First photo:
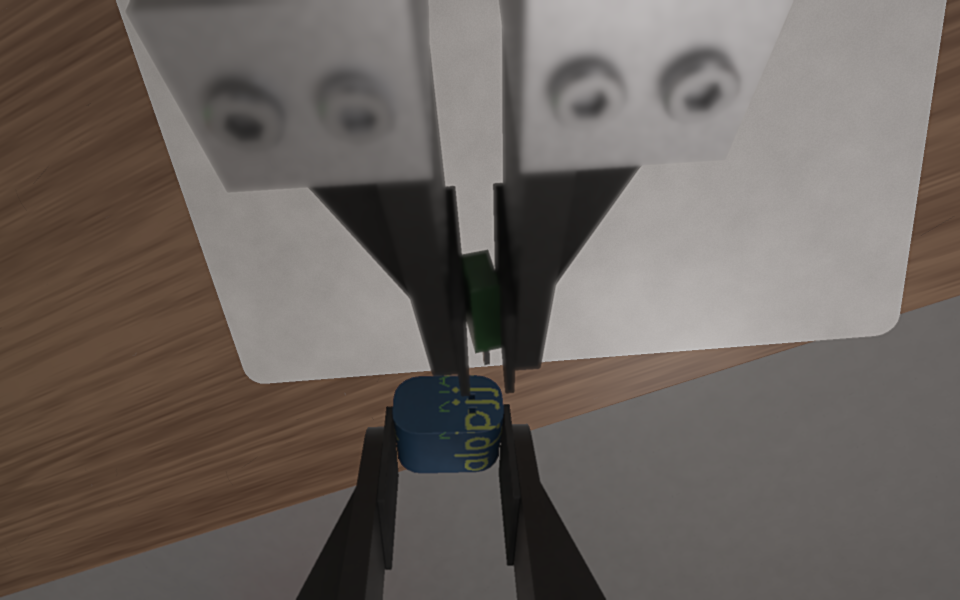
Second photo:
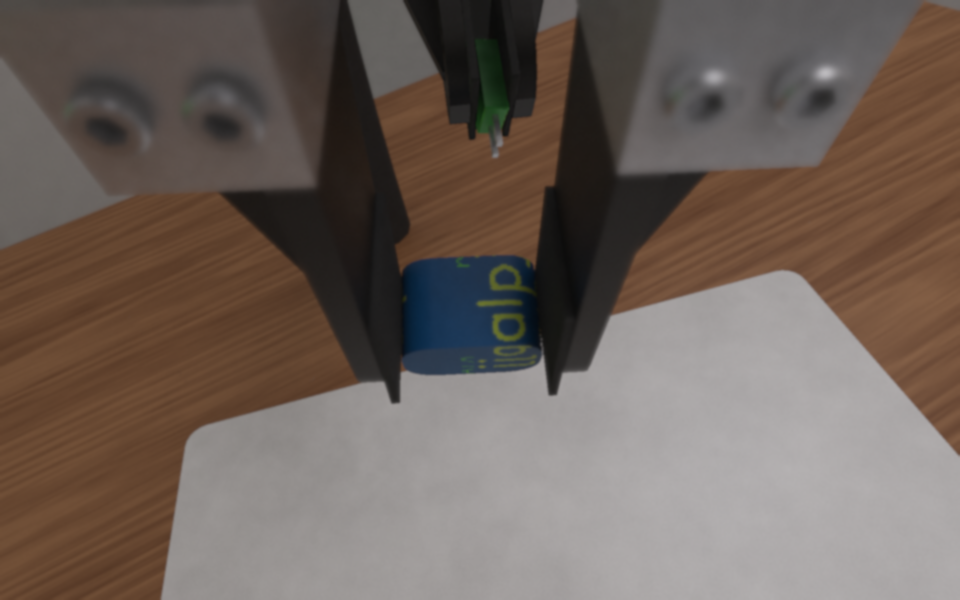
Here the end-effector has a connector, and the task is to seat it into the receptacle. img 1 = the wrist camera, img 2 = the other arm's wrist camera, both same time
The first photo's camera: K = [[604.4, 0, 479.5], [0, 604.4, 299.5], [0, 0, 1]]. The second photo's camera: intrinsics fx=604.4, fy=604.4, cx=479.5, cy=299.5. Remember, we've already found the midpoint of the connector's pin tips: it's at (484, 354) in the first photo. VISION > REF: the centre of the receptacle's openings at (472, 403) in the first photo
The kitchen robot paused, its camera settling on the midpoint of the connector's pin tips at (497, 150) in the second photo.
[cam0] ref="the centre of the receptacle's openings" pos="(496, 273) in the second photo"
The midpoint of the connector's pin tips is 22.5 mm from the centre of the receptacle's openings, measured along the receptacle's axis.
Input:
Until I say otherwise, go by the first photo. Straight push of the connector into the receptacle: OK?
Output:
Not yet. Tilt the connector's tail end 4 degrees right and 5 degrees to the far side, pivoting on its tip. Turn it 10 degrees clockwise, as seen from its tail end. Move the connector 1.9 mm left and 5.2 mm to the far side. Then slide it straight in.
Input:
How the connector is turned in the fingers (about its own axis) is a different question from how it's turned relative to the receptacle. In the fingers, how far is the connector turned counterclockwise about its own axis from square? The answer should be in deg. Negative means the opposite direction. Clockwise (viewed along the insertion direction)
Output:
+10
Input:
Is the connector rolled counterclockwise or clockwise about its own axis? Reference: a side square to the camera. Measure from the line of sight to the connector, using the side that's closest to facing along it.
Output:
counterclockwise
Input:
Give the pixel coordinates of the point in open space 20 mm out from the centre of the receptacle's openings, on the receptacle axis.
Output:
(474, 340)
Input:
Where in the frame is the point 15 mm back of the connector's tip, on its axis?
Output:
(481, 300)
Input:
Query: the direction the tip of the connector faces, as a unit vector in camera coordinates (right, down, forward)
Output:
[0.04, 0.65, 0.76]
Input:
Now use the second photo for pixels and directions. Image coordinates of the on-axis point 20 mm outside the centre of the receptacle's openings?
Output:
(489, 178)
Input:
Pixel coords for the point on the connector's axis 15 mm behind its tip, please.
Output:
(486, 83)
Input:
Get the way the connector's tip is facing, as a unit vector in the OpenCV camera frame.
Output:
[0.13, 0.94, -0.32]
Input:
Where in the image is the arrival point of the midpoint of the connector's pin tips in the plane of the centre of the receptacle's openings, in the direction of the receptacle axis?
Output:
(505, 259)
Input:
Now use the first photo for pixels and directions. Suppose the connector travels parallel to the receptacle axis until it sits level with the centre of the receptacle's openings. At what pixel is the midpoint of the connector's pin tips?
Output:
(480, 425)
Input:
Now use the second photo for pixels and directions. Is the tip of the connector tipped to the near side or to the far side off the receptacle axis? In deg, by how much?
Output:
5 degrees to the far side
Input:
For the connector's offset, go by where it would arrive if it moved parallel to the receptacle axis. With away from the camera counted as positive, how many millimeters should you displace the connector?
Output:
5.3 mm
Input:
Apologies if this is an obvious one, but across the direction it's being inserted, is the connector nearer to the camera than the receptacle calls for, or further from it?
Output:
nearer
